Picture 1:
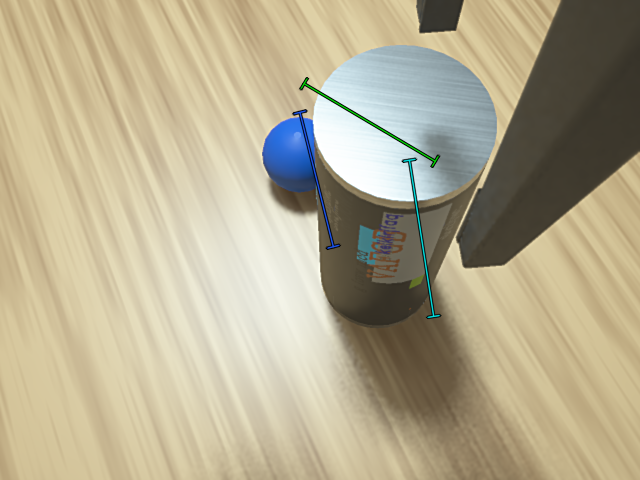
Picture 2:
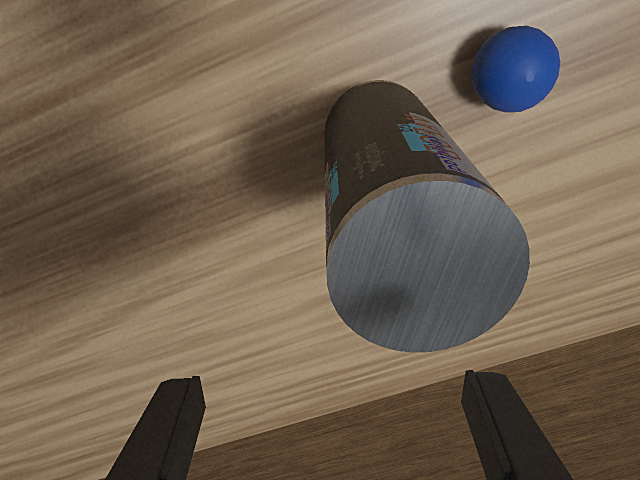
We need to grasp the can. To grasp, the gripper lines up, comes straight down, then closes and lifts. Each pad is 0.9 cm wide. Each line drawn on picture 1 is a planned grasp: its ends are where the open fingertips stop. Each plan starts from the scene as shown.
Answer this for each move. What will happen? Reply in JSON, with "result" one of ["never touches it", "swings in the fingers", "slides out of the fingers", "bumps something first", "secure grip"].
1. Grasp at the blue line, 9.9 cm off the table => {"result": "slides out of the fingers"}
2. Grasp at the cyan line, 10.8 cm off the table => {"result": "bumps something first"}
